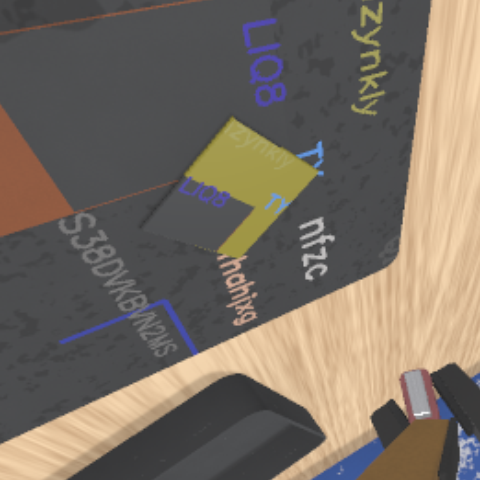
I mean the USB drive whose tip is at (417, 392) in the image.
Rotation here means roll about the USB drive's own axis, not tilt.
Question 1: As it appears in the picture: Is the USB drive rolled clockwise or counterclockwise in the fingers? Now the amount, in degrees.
Clockwise, 20.4°

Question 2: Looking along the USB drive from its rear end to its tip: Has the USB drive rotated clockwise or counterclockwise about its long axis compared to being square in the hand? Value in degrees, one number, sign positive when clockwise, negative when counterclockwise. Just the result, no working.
-20.4

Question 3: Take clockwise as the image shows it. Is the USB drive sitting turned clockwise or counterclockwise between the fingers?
Clockwise

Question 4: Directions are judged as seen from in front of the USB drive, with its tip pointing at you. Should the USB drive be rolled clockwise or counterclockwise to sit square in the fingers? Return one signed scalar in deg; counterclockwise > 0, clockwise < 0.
+20.4
